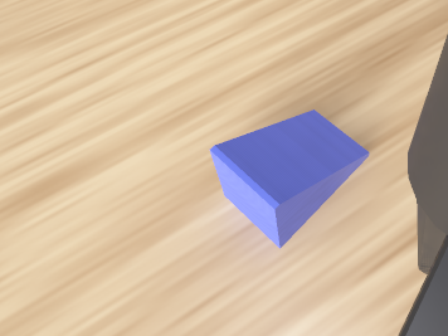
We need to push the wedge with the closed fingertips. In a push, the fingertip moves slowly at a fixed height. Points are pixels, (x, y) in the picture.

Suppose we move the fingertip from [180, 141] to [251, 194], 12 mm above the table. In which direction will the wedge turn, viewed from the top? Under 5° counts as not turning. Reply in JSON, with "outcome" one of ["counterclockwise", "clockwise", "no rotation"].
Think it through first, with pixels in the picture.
In the picture, it goes mostly right.
The center of mass is at [284, 173].
The push's line passes below the center of mass.
Pushing right, below the center of mass, turns it counterclockwise.
Answer: {"outcome": "counterclockwise"}
